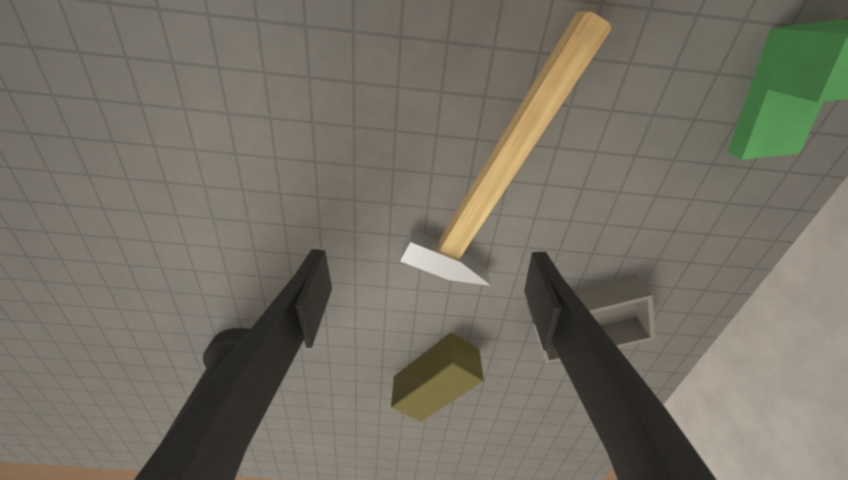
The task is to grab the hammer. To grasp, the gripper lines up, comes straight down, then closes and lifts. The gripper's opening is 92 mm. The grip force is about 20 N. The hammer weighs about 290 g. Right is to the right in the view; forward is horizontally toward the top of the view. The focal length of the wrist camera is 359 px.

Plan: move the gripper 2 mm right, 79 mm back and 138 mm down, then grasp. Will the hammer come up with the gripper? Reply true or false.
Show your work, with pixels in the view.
Open fingertips: [380, 243] and [481, 244]
Their height above the table: 3 mm
Way in: clear.
The fingers overlap it by 19 mm from their tips.
Width at the pads: 59 mm
Once gripped, the pads press on it about 10° from head-on.
Weight: about 290 g
Center of mass: [448, 246], 11 mm horizontally from the middle of where it's gripped
The pads can hold that.
Answer: true

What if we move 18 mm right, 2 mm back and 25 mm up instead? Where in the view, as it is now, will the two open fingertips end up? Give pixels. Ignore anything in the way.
[360, 312] and [586, 315]

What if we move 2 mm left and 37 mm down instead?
[340, 227] and [507, 229]

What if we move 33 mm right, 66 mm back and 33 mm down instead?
[407, 320] and [551, 322]

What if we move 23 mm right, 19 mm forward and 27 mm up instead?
[365, 274] and [614, 277]
